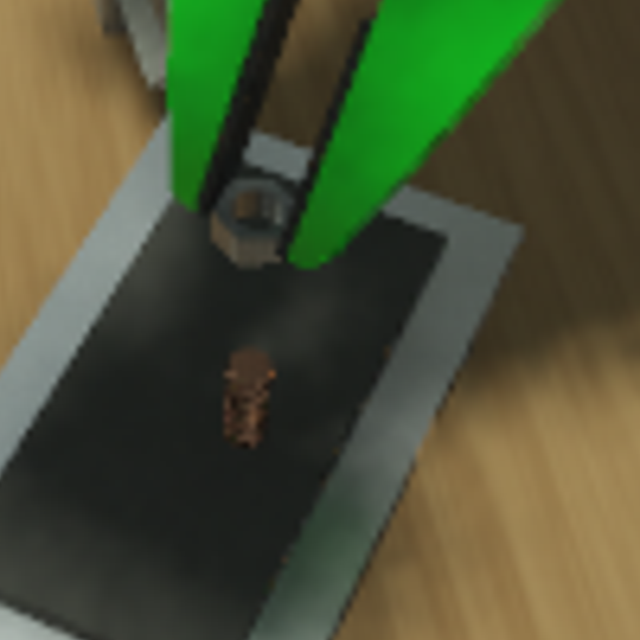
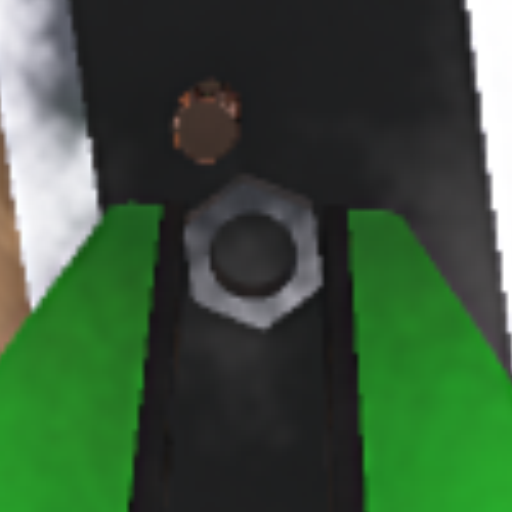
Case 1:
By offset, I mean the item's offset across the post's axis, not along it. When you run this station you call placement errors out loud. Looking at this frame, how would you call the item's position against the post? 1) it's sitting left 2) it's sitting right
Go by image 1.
1
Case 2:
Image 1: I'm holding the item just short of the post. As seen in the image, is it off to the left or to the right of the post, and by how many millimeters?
To the left, 1 mm
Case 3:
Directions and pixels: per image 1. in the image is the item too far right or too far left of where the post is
too far left
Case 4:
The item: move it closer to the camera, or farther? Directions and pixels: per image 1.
Closer
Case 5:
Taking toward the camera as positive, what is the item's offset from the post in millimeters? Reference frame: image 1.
-8 mm
